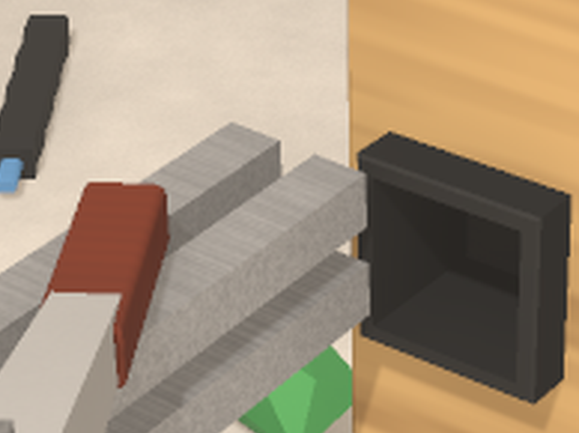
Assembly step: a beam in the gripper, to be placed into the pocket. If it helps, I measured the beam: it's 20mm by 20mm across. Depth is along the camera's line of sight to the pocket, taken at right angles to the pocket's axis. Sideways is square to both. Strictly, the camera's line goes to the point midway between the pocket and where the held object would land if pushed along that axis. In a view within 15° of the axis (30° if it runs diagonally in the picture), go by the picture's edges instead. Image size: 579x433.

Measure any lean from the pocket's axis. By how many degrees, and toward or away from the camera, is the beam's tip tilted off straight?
3 degrees, toward the camera.
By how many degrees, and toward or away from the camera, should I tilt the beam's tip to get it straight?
3 degrees, away from the camera.
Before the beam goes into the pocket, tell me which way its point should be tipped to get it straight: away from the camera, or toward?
Away
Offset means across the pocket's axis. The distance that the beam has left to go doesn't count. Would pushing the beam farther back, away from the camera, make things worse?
Yes
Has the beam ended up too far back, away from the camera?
Yes
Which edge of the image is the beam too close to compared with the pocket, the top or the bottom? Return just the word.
top
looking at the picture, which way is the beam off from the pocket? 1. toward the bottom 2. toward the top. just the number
2
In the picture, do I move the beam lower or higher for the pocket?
Move it lower in the picture.
